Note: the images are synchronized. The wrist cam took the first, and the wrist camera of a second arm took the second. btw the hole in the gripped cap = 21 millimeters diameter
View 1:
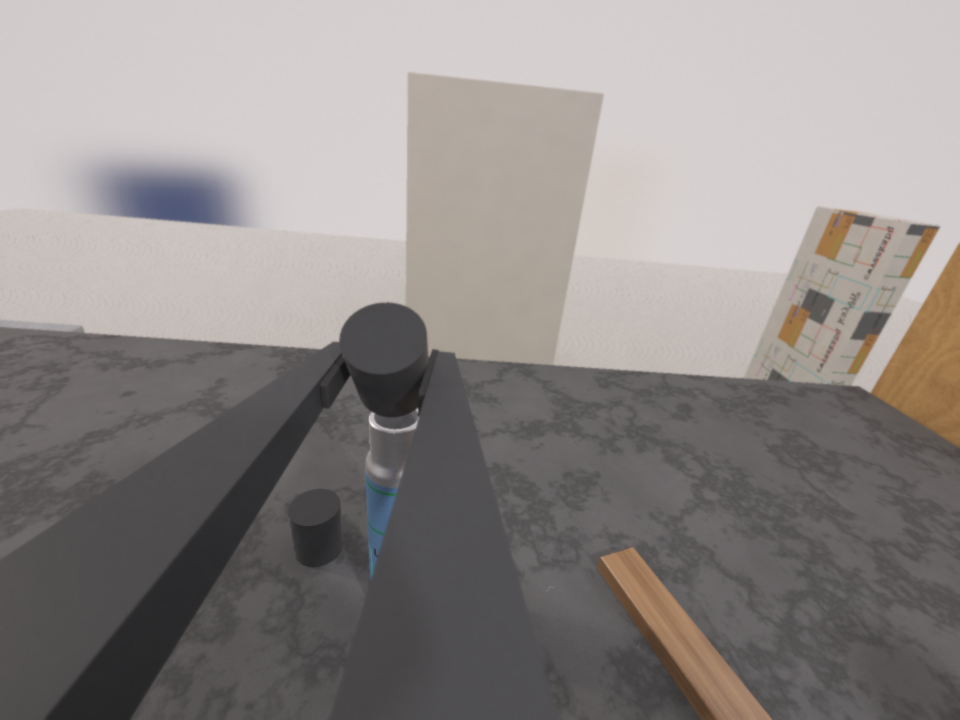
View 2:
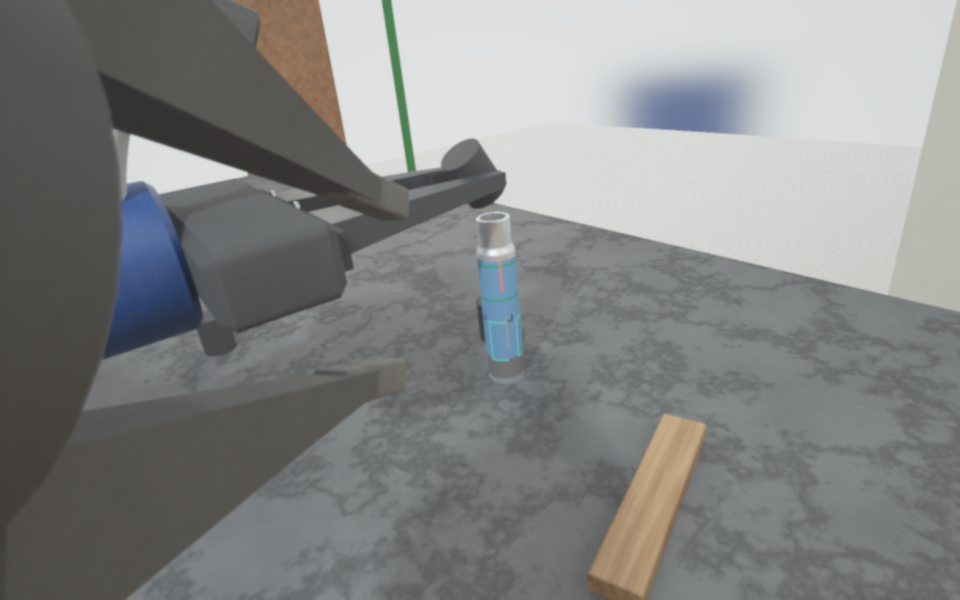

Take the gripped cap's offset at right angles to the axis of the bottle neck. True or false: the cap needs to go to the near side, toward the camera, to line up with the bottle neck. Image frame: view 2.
False

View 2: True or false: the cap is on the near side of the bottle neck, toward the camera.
True

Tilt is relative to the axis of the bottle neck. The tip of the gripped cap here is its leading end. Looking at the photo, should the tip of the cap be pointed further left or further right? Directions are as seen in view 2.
It should be pointed further left.

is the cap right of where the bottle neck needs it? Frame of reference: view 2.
no

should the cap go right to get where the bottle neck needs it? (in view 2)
yes

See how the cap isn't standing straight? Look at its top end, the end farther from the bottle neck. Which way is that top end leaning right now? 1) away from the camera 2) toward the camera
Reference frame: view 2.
2

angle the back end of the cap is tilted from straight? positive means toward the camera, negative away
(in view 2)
+21°
